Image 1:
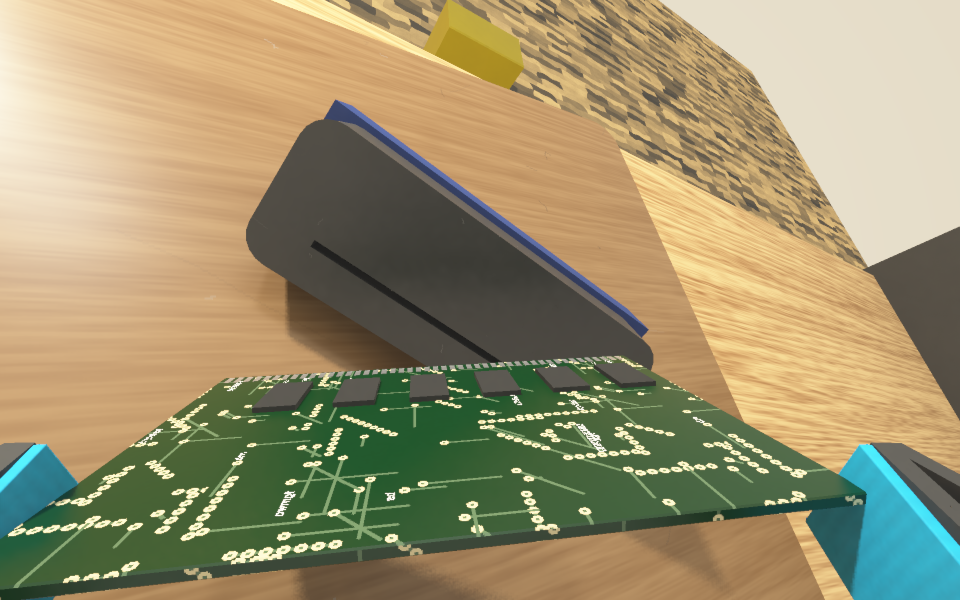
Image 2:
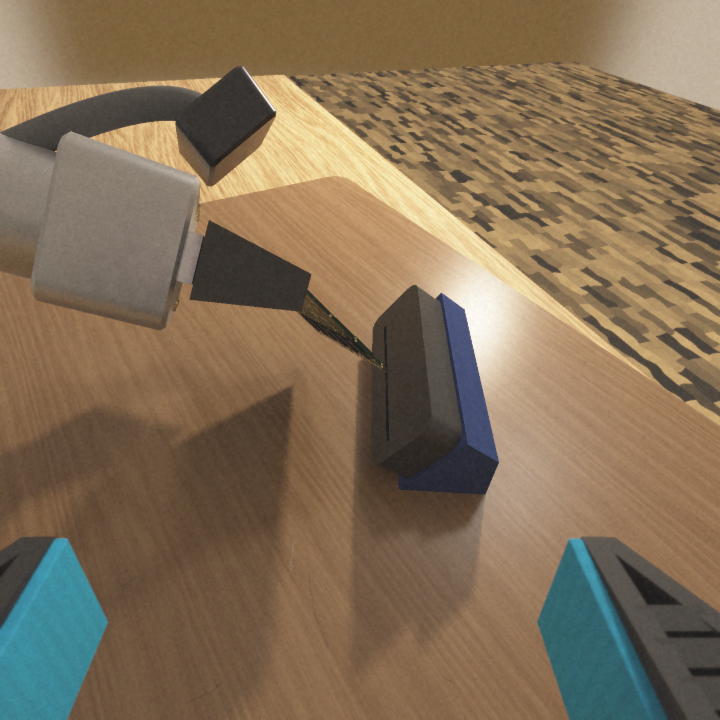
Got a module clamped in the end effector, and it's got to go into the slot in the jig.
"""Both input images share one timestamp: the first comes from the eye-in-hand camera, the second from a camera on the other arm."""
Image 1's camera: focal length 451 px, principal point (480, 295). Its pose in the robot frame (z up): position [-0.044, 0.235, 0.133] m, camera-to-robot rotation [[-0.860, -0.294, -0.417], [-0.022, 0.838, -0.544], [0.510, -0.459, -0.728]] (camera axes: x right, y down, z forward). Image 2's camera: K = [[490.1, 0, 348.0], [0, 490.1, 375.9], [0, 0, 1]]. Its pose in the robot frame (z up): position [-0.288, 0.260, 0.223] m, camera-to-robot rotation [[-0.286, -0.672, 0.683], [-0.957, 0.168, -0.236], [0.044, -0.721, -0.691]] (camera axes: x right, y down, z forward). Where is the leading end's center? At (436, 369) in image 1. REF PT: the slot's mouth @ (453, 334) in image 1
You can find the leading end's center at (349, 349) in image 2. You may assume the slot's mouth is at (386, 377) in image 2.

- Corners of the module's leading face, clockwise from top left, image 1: (237, 377), (613, 355), (613, 361), (237, 384)
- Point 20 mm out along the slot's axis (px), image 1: (452, 365)
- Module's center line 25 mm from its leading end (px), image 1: (441, 406)
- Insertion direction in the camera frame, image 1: [-0.04, -0.31, 0.95]
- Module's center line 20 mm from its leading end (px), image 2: (326, 327)
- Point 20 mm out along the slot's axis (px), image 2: (359, 361)
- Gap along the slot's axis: 27.4 mm
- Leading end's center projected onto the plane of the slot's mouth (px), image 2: (386, 371)
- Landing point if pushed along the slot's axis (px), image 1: (440, 326)
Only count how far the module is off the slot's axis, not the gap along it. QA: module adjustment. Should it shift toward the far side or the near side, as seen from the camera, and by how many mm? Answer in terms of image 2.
Near side, 3.8 mm
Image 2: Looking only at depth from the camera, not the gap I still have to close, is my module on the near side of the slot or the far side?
It's on the far side.
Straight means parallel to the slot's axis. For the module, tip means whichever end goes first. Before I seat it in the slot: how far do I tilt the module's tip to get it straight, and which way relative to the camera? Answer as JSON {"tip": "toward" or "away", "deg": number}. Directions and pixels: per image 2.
{"tip": "toward", "deg": 5.6}
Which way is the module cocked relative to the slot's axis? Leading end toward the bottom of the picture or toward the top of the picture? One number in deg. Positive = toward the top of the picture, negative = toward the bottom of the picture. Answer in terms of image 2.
-11.5
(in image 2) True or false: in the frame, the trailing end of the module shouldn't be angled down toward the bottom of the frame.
False
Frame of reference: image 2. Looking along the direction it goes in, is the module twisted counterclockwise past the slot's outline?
Yes.
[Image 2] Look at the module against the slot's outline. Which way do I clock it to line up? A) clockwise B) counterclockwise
A
